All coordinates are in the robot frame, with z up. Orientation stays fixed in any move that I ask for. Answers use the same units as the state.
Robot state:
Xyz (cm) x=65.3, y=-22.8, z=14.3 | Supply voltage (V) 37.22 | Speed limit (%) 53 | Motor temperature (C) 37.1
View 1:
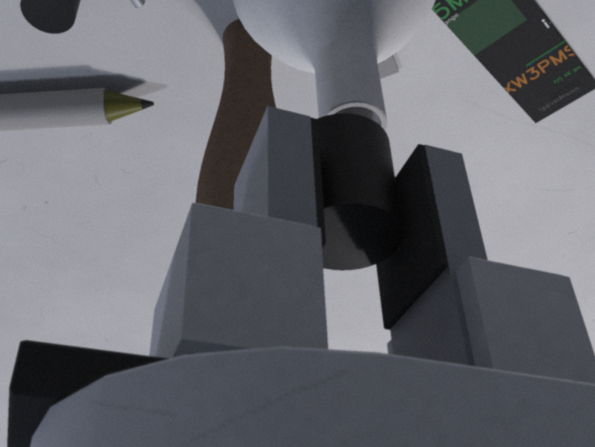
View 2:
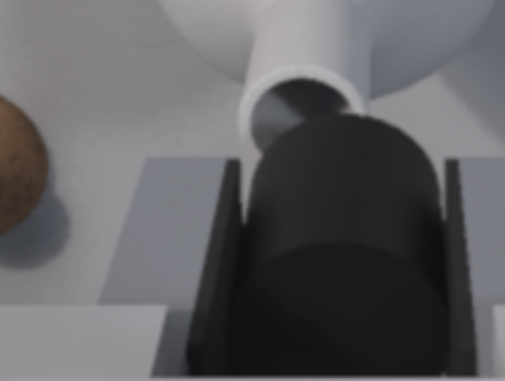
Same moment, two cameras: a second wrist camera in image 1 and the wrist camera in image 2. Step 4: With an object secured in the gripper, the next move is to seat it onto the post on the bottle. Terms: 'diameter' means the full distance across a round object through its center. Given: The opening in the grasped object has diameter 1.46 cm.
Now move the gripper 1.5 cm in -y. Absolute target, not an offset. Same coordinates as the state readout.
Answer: x=65.3, y=-24.3, z=14.3

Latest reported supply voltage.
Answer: 37.22 V
